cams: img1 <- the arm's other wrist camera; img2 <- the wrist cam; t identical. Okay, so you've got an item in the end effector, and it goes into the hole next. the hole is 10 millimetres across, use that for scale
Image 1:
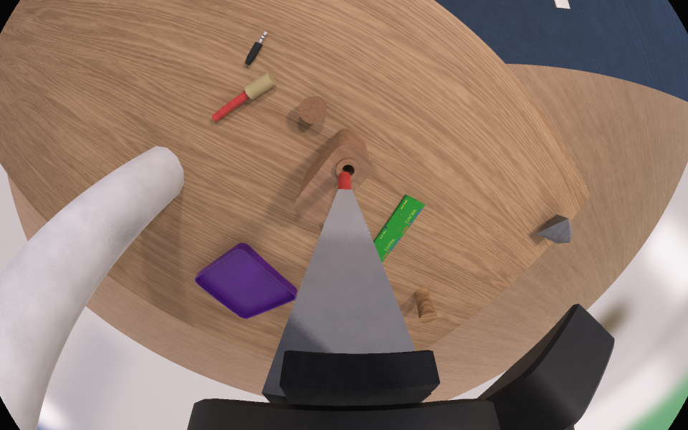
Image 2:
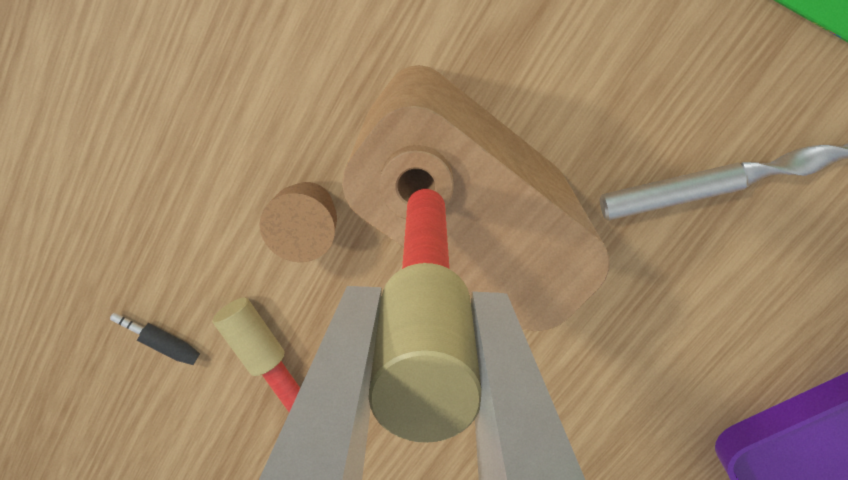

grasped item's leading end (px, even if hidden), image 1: (344, 176)
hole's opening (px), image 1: (348, 170)
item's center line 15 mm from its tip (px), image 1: (344, 184)
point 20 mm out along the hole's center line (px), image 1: (348, 180)
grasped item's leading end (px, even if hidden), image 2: (426, 205)
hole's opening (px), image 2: (416, 187)
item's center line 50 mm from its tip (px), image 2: (425, 301)
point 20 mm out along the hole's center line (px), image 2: (414, 215)
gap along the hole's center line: 6.1 mm
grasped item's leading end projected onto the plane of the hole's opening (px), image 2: (426, 197)
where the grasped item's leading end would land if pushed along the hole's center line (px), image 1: (344, 173)
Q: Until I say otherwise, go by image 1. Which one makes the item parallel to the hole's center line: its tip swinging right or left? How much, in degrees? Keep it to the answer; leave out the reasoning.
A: 0 deg
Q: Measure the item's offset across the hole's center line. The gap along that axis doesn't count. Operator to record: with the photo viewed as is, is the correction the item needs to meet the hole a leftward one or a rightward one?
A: Rightward
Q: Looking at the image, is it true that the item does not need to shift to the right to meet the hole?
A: No
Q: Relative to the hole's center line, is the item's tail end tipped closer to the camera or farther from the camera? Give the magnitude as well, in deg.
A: farther, 1 deg
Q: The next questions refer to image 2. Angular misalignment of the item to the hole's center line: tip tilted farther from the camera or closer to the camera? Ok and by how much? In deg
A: 0 deg
